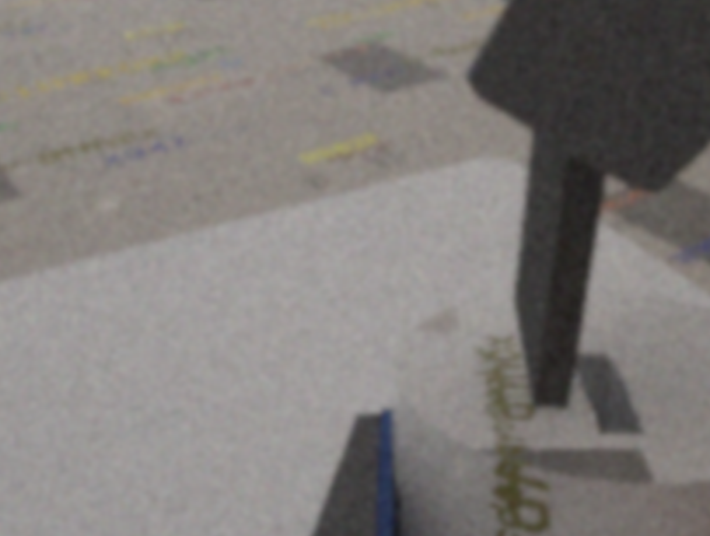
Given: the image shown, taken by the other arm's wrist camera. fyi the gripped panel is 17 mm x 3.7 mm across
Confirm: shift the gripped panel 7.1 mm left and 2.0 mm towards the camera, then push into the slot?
Not yet. That move goes the wrong way. Tilt the gripped panel's rear end 5 degrees left and 16 degrees away from the camera, pivoting on its tip. Shift the gripped panel 7.1 mm right and 2.0 mm towards the camera. Then slide it straight in.
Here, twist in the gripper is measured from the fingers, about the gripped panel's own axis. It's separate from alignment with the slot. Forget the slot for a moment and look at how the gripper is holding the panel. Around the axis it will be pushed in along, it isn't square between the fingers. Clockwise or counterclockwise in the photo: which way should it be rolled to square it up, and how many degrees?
clockwise, 14 degrees
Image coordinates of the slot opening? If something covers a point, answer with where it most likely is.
(605, 389)
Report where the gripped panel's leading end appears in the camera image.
(538, 351)
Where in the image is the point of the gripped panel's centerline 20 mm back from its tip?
(560, 193)
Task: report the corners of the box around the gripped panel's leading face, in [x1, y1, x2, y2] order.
[512, 300, 568, 410]
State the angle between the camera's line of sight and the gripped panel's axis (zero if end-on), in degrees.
49 degrees
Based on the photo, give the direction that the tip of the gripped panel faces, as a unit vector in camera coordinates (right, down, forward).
[-0.04, 0.86, 0.50]
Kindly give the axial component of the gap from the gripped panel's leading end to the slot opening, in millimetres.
2.7 mm
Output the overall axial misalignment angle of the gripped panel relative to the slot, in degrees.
17 degrees
